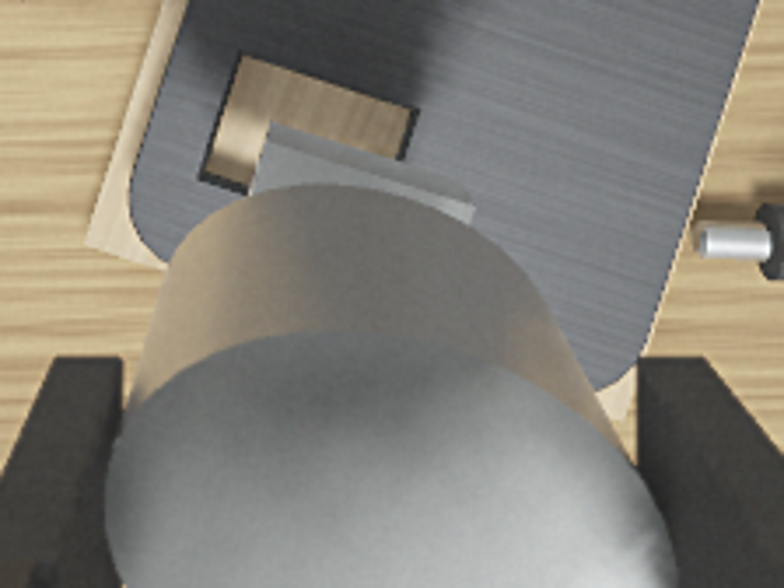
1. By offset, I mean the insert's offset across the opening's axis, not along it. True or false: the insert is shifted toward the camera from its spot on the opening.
False
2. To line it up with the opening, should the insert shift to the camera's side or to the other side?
the camera's side
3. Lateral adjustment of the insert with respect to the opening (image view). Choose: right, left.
Left
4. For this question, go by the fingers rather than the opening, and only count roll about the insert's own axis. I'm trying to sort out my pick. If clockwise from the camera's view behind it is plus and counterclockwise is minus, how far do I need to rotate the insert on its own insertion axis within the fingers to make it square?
-17°
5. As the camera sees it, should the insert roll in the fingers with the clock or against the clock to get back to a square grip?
against the clock
